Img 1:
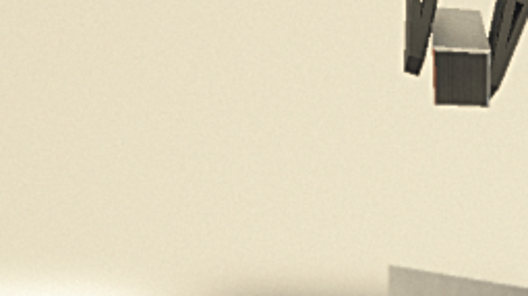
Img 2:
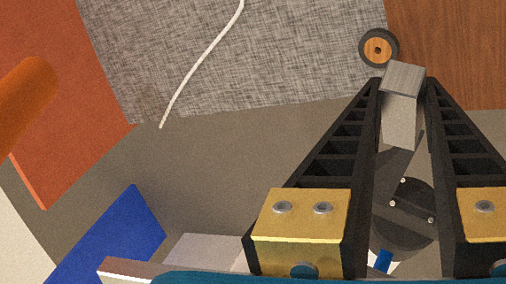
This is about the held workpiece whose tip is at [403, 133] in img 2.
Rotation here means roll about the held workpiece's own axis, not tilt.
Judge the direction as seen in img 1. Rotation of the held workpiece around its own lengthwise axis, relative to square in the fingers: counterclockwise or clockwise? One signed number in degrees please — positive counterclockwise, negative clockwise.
16.5
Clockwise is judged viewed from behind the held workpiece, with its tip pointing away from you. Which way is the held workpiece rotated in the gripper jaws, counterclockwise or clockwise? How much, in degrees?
Clockwise, 16.5°
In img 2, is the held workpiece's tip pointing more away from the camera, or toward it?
Away
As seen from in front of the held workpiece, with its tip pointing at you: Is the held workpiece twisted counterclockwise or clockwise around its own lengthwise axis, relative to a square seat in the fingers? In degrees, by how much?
Counterclockwise, 16.5°
